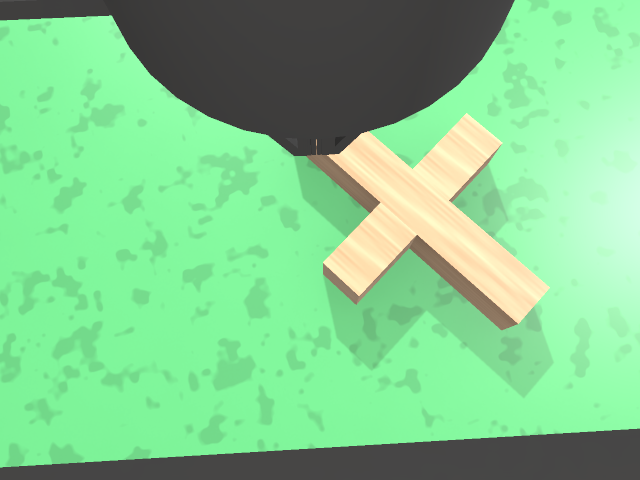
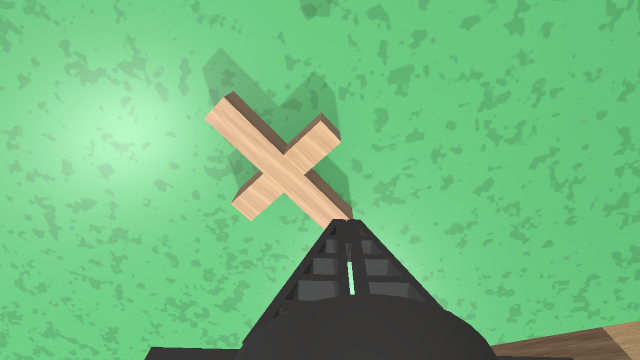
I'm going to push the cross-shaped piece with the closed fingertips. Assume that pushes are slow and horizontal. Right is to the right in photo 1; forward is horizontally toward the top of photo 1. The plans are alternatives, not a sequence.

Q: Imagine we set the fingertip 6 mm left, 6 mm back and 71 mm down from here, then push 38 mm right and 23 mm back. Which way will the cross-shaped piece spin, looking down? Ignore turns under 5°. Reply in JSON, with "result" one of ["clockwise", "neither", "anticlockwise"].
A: {"result": "anticlockwise"}

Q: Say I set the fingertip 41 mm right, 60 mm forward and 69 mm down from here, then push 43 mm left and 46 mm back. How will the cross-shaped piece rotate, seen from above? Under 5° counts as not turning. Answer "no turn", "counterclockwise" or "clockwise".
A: counterclockwise

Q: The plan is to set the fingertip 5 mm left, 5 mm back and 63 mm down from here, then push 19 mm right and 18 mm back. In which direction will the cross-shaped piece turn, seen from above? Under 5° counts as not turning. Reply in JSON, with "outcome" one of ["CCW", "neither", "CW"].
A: {"outcome": "CCW"}
